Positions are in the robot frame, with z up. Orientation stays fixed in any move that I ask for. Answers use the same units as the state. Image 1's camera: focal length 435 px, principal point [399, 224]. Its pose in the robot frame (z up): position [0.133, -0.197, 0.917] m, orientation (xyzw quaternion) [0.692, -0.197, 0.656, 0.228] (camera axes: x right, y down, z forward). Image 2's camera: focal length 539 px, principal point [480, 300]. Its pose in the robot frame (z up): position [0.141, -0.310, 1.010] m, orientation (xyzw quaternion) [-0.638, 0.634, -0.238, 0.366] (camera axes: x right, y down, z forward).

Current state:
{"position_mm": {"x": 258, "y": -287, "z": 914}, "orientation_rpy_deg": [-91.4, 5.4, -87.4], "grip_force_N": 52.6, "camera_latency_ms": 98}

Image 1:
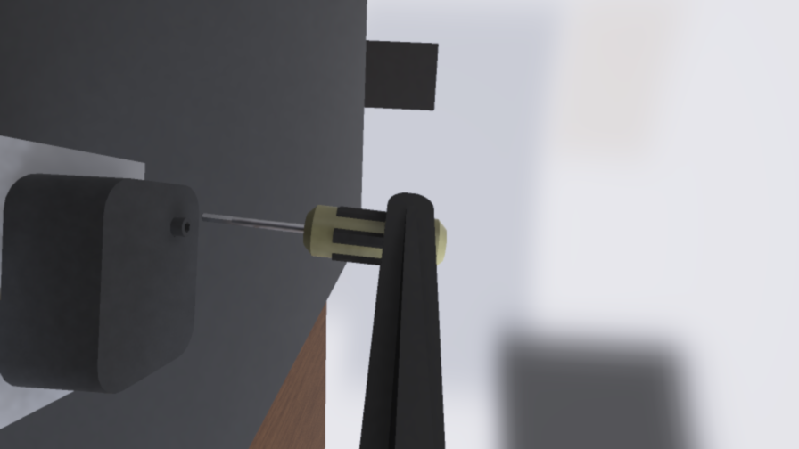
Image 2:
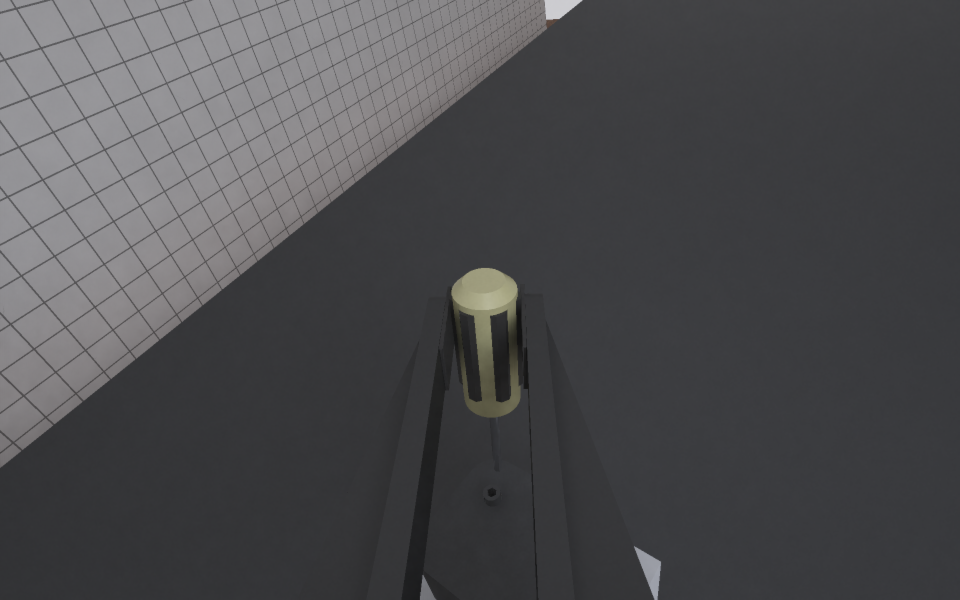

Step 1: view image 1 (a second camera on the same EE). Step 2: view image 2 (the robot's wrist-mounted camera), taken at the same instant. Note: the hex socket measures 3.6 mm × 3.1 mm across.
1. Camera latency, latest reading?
98 ms
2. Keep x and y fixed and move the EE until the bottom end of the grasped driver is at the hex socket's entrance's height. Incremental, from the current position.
{"x": 0, "y": 0, "z": -1}
